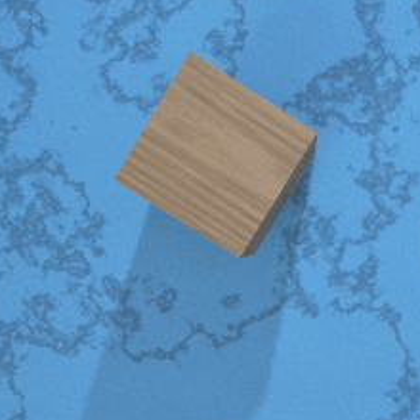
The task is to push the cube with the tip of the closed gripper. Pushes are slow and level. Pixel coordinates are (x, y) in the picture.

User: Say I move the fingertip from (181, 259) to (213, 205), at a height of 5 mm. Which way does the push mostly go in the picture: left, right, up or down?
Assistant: up

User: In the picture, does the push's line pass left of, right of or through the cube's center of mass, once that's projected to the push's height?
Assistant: Through it

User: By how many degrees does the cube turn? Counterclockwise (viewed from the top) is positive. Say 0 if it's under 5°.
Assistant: 0
